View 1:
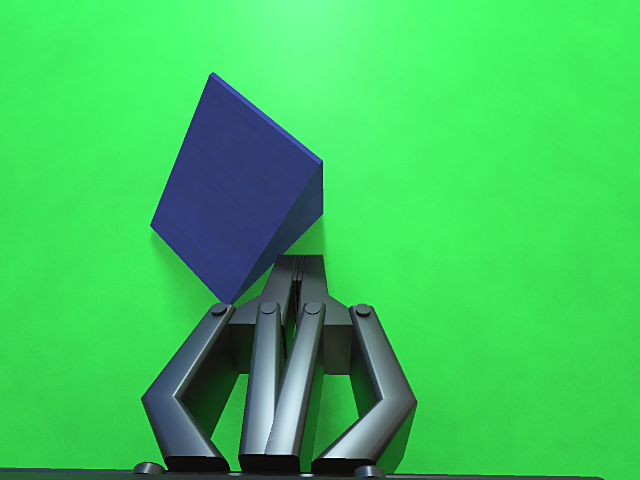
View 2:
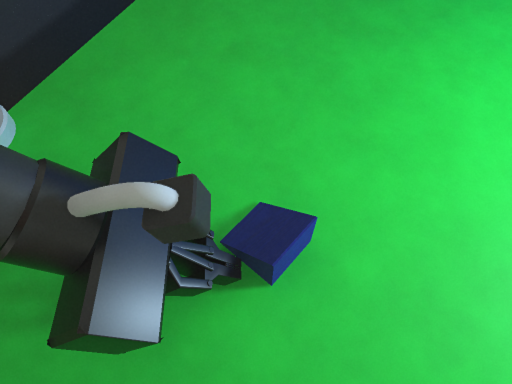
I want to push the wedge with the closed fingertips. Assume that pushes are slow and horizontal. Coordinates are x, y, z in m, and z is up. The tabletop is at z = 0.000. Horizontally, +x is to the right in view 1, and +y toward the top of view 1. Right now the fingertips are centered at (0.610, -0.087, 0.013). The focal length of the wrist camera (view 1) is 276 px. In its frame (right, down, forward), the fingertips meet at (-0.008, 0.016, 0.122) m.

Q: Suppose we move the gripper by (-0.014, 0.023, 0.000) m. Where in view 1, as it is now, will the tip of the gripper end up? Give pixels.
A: (272, 227)

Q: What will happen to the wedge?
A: It slides along with almost no turn.

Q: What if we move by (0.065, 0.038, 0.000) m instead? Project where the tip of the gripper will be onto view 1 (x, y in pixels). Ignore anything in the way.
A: (439, 197)
